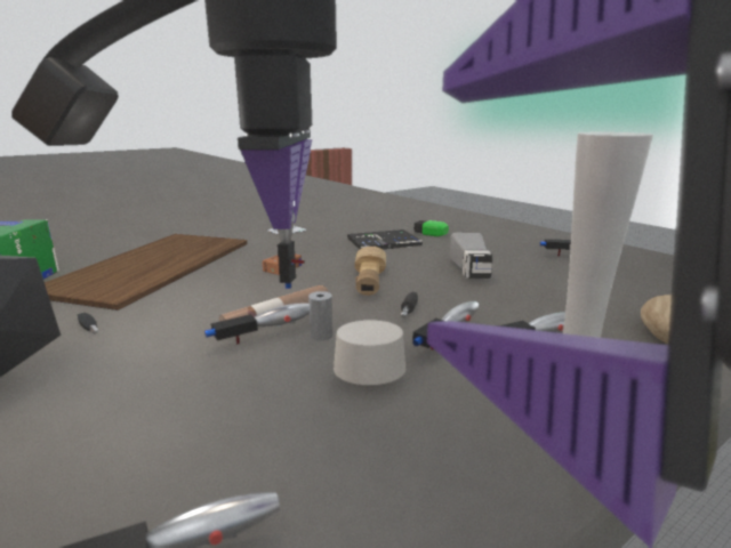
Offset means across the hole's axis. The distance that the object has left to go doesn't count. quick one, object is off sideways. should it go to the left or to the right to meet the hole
to the right
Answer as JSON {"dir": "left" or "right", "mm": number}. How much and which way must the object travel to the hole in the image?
{"dir": "right", "mm": 18.9}
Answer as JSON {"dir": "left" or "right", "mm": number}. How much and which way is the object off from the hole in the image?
{"dir": "left", "mm": 18.9}
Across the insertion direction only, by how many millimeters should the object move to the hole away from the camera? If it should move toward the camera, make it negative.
-15.5 mm
